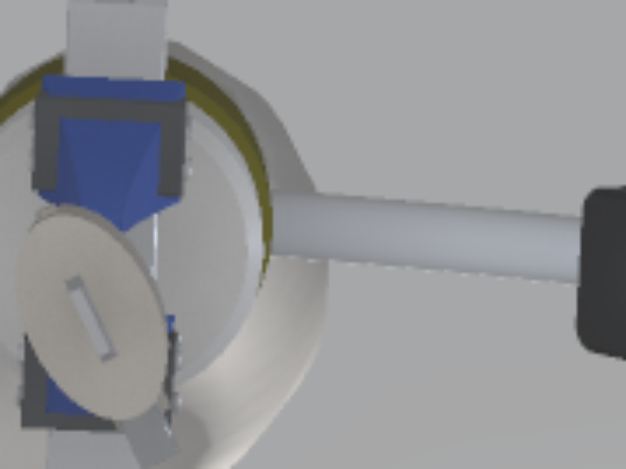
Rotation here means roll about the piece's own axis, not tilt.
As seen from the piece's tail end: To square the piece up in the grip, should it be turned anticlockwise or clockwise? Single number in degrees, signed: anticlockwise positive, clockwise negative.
28
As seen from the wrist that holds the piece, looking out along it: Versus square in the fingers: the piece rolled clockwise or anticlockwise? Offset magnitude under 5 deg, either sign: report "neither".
Clockwise
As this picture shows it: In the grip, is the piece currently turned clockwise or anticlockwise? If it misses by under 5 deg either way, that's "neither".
Anticlockwise
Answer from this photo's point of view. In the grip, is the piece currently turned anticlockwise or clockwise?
Anticlockwise
